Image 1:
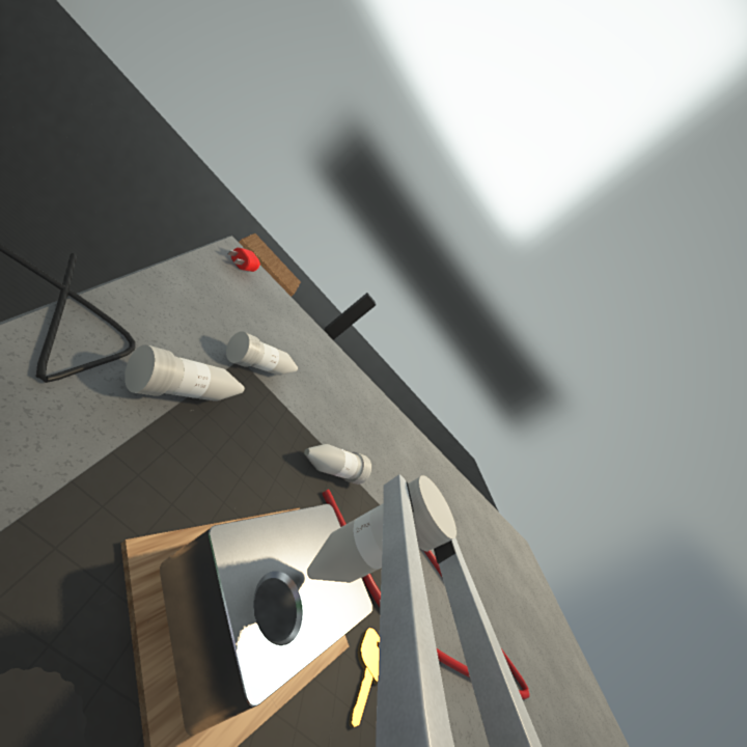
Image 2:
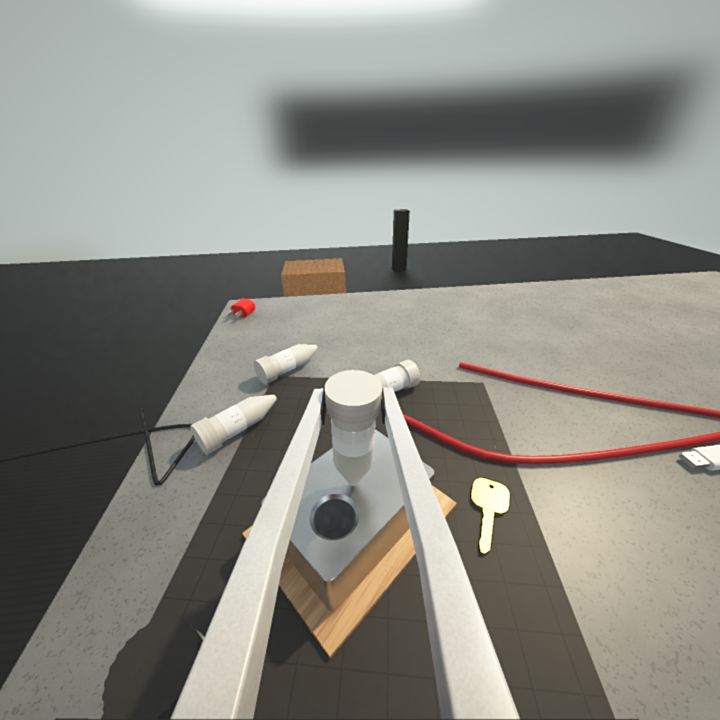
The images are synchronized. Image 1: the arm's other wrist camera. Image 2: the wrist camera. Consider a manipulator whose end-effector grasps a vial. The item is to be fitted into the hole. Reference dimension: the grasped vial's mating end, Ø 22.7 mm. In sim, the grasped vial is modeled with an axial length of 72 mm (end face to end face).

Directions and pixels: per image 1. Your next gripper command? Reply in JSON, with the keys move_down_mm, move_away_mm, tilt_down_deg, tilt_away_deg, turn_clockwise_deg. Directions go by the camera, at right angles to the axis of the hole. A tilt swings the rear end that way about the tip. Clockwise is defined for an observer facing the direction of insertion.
{"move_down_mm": 5.4, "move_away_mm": -21.1, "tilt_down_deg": -2, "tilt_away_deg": -1, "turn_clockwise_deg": 0}
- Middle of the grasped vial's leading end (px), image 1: (310, 573)
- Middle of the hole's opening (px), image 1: (279, 606)
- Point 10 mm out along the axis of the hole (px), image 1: (296, 596)
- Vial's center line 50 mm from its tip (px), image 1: (395, 528)
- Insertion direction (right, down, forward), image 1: [-0.77, 0.58, 0.27]
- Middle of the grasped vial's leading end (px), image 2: (353, 482)
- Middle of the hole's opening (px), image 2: (334, 515)
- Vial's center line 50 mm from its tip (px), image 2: (353, 420)
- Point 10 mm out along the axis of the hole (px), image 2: (333, 504)
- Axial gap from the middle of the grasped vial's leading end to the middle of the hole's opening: 3.4 mm
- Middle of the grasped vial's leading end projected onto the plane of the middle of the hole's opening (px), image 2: (353, 485)
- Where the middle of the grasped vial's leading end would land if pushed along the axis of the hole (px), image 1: (305, 576)
